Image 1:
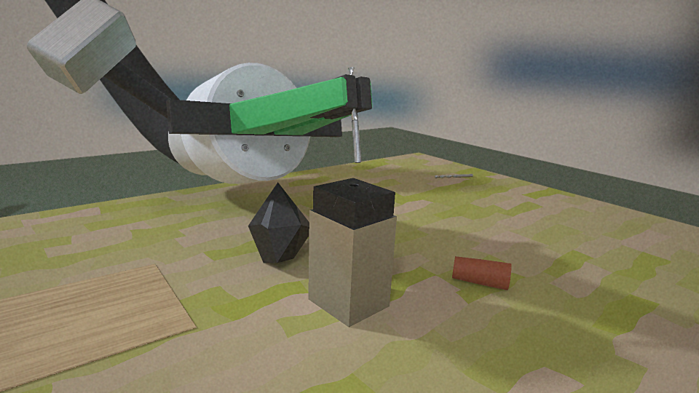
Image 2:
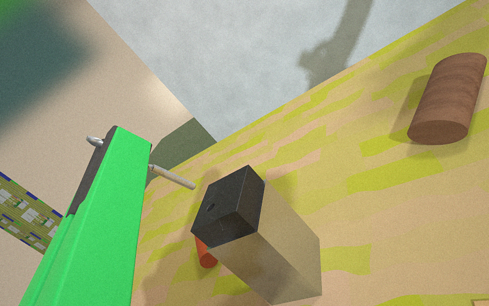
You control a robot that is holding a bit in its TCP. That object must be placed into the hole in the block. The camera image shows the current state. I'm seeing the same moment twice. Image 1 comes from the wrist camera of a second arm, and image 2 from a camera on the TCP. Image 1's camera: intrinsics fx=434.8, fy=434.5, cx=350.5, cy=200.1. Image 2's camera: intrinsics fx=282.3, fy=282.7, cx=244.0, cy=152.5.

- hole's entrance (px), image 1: [354, 185]
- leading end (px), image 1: [358, 162]
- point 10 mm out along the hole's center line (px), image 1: [355, 167]
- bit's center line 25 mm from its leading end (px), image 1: [354, 117]
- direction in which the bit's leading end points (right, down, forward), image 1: [0.07, 1.00, 0.04]
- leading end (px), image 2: [194, 187]
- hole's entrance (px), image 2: [210, 207]
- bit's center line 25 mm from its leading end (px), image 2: [148, 166]
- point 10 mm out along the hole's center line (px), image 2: [197, 194]
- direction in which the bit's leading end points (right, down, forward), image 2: [0.72, 0.44, 0.54]
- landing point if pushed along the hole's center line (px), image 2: [211, 203]
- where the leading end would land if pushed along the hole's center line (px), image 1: [357, 185]
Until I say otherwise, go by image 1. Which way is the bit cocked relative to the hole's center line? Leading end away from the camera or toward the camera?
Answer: toward
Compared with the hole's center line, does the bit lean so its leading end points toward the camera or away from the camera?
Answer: toward
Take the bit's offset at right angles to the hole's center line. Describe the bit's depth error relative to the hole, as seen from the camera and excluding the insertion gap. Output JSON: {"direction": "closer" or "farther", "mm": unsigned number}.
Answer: {"direction": "closer", "mm": 2}
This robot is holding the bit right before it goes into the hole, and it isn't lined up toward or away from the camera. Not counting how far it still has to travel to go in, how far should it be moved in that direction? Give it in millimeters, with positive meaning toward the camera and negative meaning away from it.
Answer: -2 mm
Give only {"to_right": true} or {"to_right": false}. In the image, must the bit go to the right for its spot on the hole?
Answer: {"to_right": false}
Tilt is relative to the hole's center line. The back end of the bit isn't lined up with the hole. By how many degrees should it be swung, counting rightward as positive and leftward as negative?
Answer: +7°
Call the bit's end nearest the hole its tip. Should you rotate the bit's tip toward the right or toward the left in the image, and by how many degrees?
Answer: Toward the left, 7°
